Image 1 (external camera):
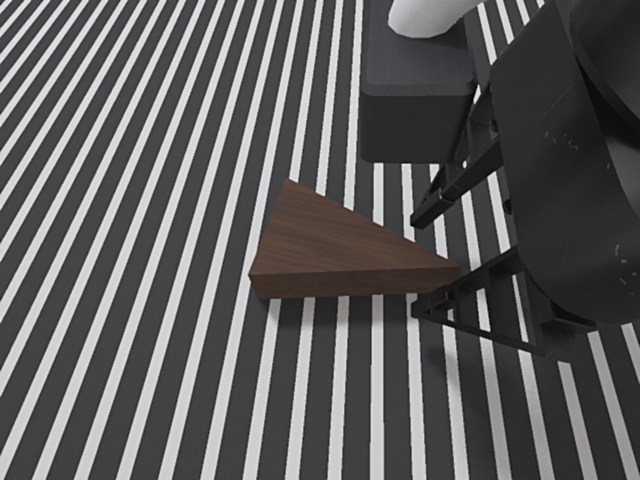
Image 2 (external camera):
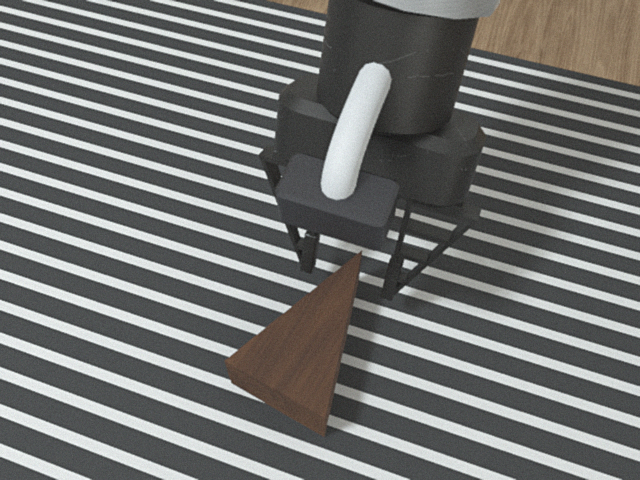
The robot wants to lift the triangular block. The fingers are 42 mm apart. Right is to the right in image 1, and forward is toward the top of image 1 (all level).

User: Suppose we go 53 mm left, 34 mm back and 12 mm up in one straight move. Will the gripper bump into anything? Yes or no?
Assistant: Yes
